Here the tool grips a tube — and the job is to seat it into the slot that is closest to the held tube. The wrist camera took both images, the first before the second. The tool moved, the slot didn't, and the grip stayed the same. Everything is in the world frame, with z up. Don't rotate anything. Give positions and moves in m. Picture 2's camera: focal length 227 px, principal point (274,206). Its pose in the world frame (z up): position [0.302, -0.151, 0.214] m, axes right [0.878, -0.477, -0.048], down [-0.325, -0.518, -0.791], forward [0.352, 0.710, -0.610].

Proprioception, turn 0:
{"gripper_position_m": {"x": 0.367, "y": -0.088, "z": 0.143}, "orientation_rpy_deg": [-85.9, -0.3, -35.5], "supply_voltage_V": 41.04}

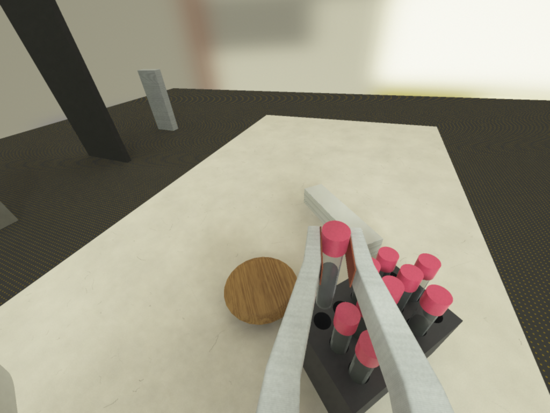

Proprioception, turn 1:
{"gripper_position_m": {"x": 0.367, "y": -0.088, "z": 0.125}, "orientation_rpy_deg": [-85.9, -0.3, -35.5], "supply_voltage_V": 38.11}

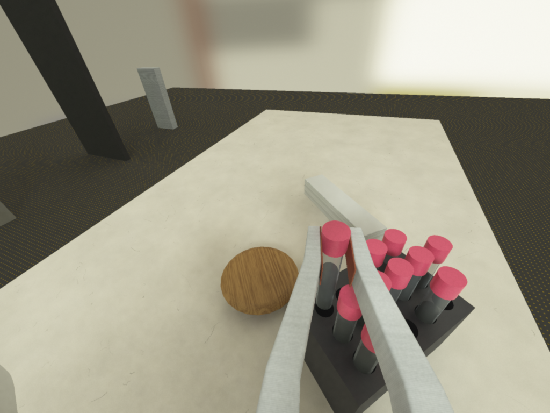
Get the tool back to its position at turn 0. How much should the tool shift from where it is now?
{"x": 0.000, "y": 0.000, "z": 0.018}
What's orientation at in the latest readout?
[-85.9, -0.3, -35.5]
